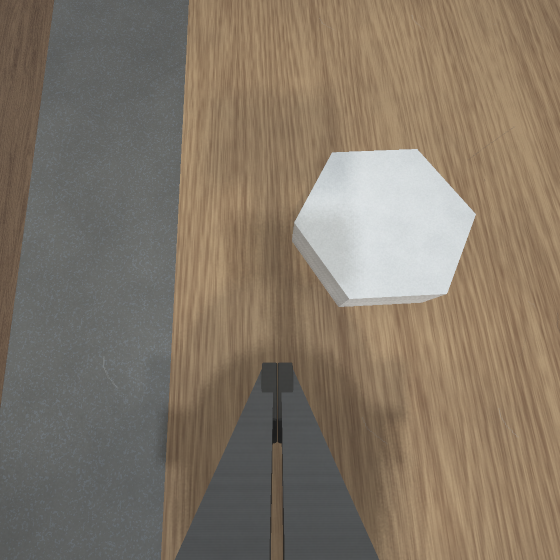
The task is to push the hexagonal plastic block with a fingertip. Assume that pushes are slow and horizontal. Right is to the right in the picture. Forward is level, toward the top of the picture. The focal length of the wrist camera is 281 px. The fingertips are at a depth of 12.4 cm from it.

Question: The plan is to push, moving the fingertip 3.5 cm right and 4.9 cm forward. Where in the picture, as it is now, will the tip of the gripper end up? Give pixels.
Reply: [349, 266]

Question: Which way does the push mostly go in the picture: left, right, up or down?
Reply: up

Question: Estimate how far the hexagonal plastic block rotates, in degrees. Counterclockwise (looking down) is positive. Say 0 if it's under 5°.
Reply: 0
